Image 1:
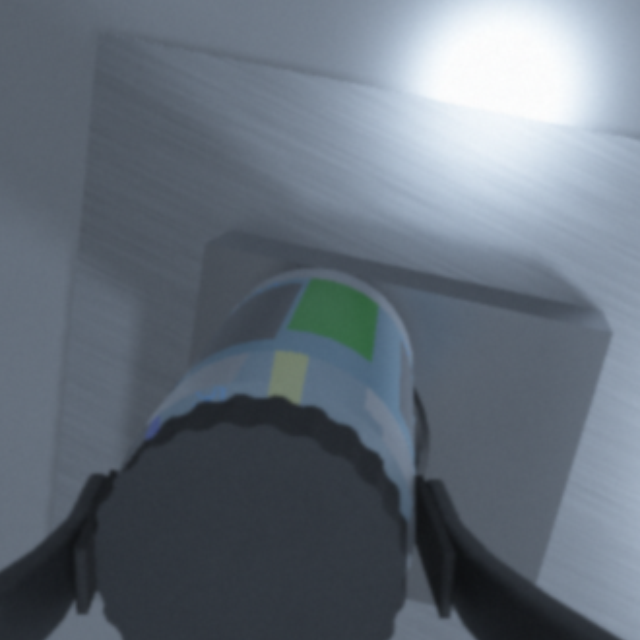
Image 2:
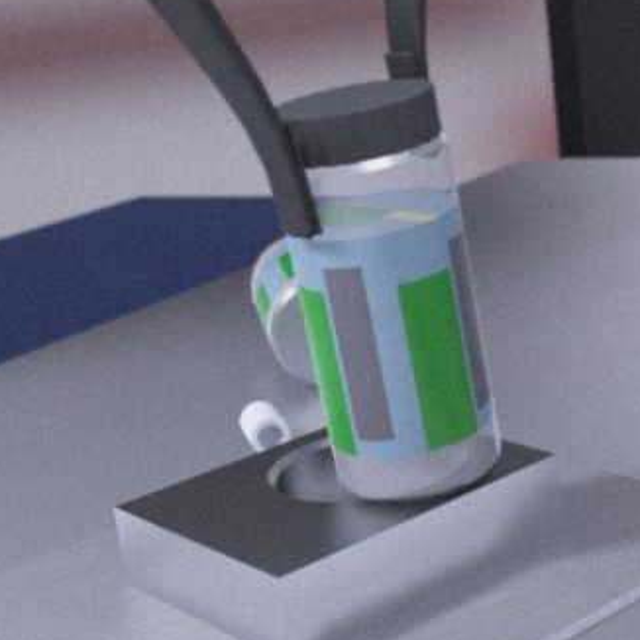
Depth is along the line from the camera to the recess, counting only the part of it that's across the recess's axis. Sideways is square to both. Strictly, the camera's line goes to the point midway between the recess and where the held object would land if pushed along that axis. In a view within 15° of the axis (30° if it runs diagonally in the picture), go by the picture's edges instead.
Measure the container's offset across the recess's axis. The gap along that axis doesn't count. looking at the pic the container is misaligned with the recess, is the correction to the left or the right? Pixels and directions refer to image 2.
to the left

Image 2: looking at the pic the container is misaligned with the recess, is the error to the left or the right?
to the right

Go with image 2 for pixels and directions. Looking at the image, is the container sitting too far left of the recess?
No

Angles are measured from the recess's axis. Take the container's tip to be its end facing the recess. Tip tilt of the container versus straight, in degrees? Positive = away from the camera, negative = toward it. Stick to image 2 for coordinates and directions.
+3°

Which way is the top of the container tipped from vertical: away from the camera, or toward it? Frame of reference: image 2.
toward

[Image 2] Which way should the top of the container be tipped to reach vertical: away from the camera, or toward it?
away

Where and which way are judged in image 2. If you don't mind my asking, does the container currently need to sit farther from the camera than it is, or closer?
farther

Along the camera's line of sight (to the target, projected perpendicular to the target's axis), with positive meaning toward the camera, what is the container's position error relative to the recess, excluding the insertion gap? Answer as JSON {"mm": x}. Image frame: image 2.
{"mm": 14.3}

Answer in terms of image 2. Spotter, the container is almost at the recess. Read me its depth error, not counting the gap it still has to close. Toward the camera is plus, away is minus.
+14.3 mm

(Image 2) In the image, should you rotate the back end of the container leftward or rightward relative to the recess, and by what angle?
Rightward, 4°

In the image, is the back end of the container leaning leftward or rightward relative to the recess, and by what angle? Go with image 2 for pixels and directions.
Leftward, 4°

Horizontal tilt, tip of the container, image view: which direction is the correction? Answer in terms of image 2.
Left
